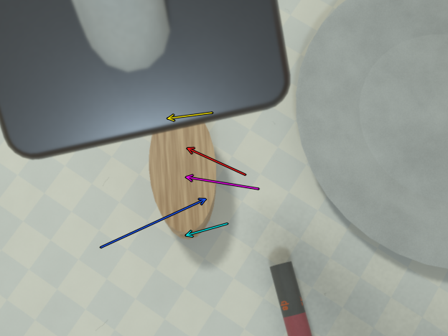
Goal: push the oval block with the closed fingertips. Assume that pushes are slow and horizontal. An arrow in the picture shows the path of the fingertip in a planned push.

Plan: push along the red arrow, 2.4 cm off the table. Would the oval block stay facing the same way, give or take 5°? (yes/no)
no
